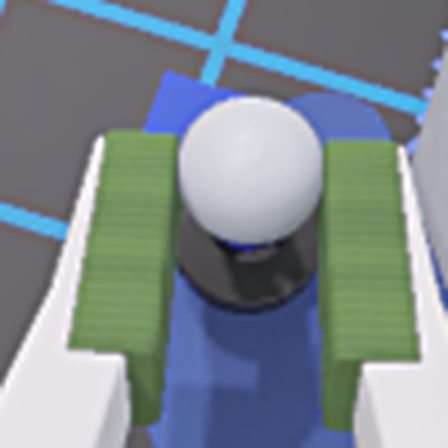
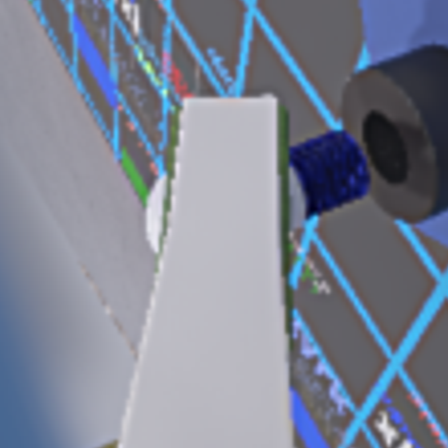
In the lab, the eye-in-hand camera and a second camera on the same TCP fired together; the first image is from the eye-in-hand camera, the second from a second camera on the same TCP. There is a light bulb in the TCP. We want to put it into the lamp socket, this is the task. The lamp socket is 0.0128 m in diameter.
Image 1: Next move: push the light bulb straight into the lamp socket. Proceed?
Yes. It's lined up and straight, so push it straight in.
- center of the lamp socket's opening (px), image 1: (248, 224)
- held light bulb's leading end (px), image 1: (248, 215)
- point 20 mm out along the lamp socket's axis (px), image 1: (249, 192)
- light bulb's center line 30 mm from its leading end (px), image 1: (251, 159)
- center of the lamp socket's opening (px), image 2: (384, 148)
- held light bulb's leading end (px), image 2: (350, 163)
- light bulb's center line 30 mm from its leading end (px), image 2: (180, 232)
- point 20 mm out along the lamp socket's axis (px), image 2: (277, 192)
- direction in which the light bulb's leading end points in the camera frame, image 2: [0.87, -0.37, 0.32]
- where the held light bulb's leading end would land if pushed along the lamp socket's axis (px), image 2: (385, 149)
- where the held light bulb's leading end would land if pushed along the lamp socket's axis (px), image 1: (248, 224)
